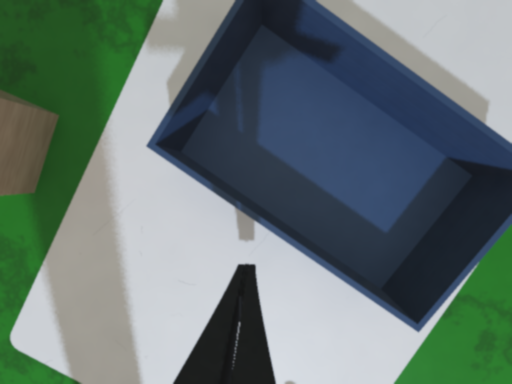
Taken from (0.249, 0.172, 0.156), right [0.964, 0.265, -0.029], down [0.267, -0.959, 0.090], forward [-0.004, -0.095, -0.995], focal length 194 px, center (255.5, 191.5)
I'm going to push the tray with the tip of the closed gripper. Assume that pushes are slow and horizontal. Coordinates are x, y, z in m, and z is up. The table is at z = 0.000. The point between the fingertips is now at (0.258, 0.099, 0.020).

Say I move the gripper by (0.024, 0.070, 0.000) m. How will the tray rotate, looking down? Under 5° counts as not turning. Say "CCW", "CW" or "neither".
neither

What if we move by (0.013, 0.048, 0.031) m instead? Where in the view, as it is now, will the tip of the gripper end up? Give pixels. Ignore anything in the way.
(288, 227)

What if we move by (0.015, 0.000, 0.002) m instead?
(266, 280)

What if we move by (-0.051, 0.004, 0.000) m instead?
(181, 249)

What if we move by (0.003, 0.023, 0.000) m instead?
(260, 244)
